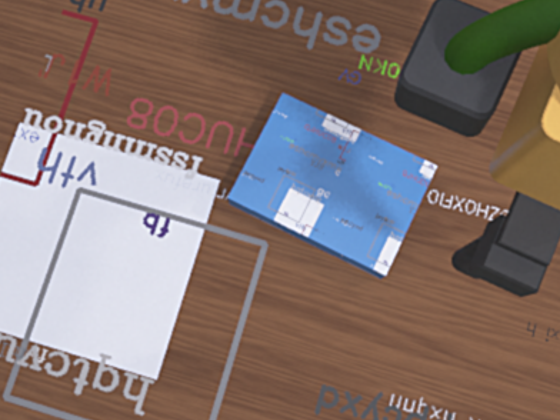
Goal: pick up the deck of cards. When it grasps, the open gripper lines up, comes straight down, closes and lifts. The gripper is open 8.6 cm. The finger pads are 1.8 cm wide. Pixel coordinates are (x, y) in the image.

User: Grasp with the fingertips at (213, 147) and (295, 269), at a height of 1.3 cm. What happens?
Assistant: It slips out as the fingers close.
